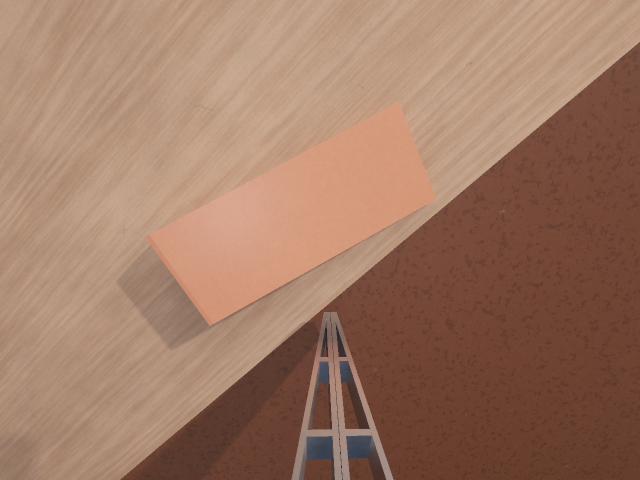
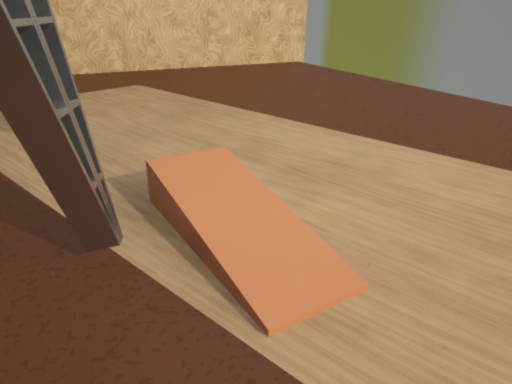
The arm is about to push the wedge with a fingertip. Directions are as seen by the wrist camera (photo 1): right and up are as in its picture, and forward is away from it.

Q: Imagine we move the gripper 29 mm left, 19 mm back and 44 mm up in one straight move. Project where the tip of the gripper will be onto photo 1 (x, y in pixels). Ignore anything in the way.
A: (267, 235)

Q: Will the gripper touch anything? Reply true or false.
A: true
